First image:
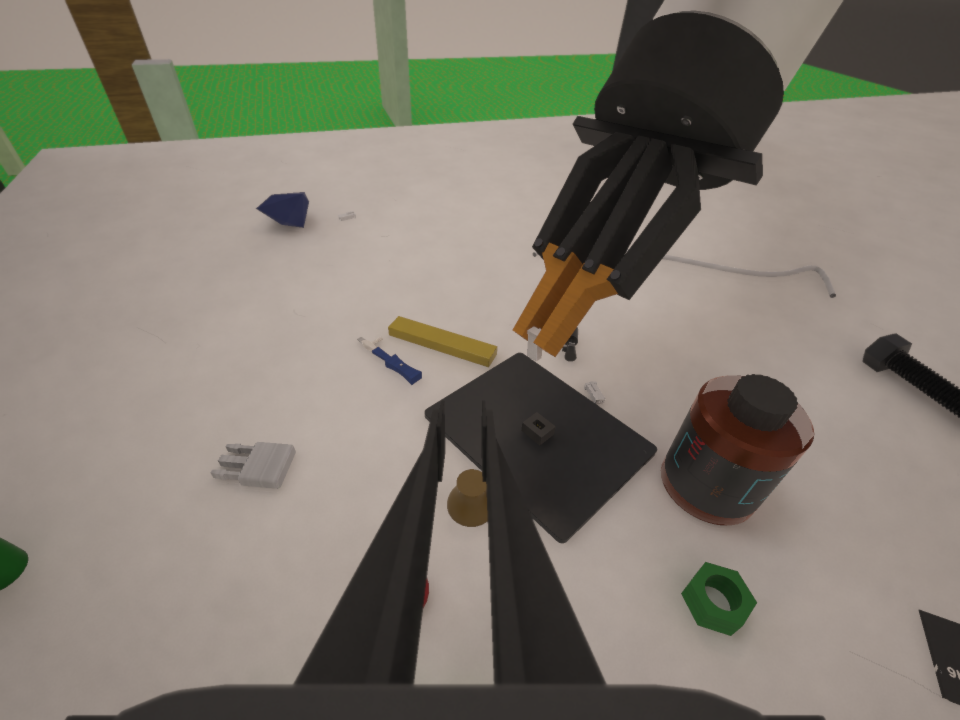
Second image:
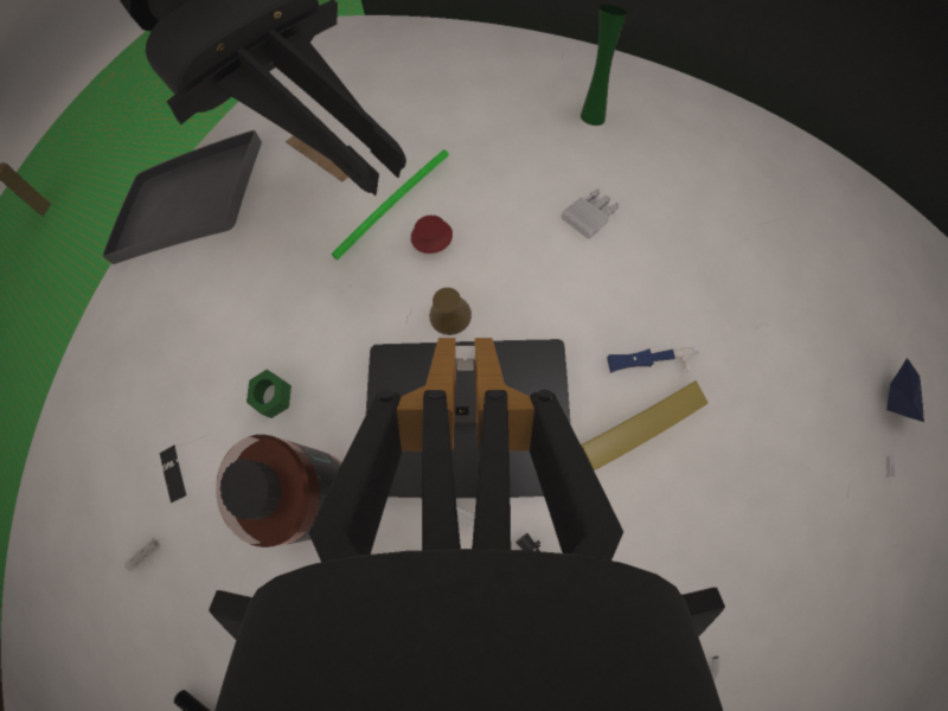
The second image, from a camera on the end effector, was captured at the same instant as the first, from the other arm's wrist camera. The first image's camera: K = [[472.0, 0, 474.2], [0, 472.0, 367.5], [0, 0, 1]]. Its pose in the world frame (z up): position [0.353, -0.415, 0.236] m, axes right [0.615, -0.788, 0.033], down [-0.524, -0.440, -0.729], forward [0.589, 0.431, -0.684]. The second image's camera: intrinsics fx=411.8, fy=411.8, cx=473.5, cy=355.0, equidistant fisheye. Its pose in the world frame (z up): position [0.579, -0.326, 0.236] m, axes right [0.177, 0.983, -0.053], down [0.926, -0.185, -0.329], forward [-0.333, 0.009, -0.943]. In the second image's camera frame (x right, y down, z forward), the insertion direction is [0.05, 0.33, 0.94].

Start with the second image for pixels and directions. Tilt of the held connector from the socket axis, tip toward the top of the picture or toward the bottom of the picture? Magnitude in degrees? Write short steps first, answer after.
Tip at (465, 365)
10 mm back along its center line: (465, 358)
If it were straight, that would be at (463, 358)
The difference has a component of 0.1 px toward the top of the picture
At about 2.34 px/mm, that's 0.1 / 2.34 = 0.0 mm
Its upper end leans asin(0.0 / 10) = 0° that way
Answer: 0°
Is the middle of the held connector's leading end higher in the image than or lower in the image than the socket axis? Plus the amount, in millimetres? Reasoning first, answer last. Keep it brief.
Tip at (465, 365), socket at (462, 410)
Gap along the axis ≈ 56.5 mm
Pushed straight in, it lands at (472, 396)
Its miss has a component of 14.1 px toward the top of the picture
Scale that way ≈ 1.75 px/mm
Offset = 14.1 / 1.75 = 8.1 mm
Answer: higher, 8.1 mm
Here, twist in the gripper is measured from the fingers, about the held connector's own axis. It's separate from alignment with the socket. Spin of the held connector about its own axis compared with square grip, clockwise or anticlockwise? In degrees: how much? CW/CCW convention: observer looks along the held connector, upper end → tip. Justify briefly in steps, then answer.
Across its tip, its midline runs from (457, 365) to (473, 365)
Square in the fingers, that would run from (457, 365) to (473, 365)
So it's rolled about 0°
Answer: 0°
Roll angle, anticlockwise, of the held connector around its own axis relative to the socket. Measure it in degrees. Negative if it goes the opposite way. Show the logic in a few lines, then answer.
Across its tip, its midline runs from (457, 365) to (473, 365)
Matched to the socket, that would run from (457, 365) to (473, 365)
So it's rolled about 0°
Answer: 0
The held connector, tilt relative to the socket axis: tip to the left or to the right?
left
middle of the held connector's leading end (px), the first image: (534, 357)
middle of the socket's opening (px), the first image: (539, 424)
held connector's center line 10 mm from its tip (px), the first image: (535, 342)
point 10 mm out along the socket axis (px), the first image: (541, 413)
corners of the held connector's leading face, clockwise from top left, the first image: (526, 356), (532, 352), (541, 358), (536, 362)
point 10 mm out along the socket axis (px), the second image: (460, 407)
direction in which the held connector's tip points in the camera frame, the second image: [-0.02, 0.33, 0.94]
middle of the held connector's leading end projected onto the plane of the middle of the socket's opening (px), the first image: (523, 425)
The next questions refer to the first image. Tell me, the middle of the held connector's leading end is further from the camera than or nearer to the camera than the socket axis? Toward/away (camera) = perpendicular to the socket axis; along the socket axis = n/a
nearer
